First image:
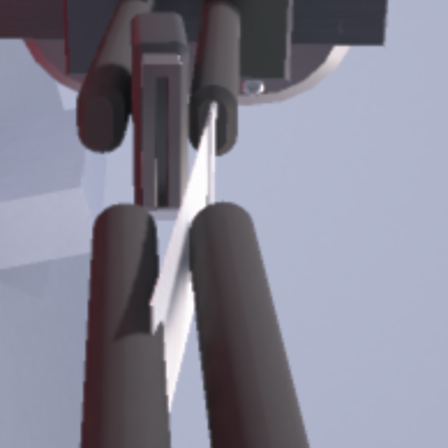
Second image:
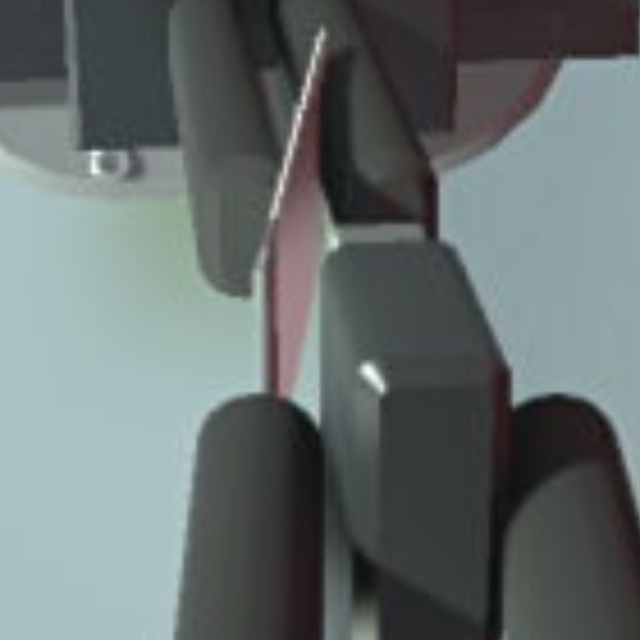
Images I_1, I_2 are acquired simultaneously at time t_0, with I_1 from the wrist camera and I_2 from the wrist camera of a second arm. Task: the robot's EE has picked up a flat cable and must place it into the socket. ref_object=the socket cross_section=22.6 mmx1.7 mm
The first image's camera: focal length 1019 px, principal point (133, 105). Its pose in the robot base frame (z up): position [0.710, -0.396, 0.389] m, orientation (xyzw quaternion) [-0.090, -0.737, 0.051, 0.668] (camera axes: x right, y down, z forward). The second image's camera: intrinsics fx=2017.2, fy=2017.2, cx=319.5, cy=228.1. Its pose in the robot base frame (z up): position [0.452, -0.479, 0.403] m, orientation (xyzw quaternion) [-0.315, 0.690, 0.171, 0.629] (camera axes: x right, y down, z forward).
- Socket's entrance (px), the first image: (161, 144)
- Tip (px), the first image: (212, 167)
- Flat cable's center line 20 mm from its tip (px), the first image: (196, 227)
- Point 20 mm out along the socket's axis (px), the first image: (167, 202)
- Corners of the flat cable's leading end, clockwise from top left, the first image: (212, 104), (215, 105), (213, 226), (209, 225)
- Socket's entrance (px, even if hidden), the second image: (375, 405)
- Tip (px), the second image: (260, 410)
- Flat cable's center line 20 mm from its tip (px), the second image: (286, 293)
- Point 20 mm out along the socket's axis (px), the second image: (340, 287)
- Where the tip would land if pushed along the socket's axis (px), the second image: (265, 437)
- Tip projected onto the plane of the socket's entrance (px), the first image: (210, 155)
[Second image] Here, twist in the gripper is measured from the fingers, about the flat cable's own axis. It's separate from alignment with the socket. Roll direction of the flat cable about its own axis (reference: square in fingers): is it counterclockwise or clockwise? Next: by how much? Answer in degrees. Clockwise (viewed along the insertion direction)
0°
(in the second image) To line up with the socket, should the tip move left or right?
Right
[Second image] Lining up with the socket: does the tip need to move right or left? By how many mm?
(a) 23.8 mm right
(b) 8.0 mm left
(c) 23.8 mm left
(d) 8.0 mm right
d
